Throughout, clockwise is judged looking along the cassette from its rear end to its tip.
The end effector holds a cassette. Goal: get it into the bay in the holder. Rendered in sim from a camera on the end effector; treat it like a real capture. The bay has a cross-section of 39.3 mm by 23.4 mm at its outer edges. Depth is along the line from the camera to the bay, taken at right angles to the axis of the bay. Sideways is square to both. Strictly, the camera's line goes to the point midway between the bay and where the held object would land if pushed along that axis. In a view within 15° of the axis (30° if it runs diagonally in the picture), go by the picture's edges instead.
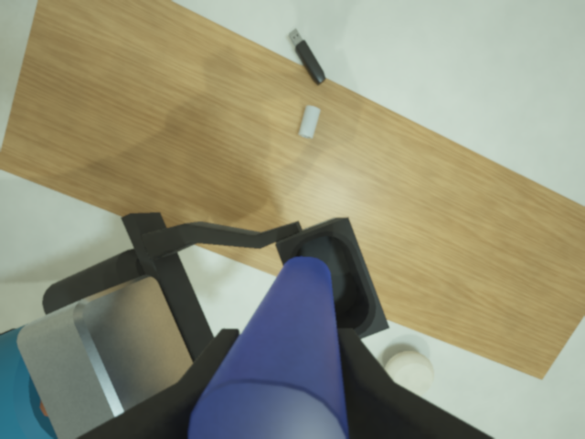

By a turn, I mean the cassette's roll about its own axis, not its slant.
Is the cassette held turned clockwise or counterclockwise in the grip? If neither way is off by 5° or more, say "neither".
neither
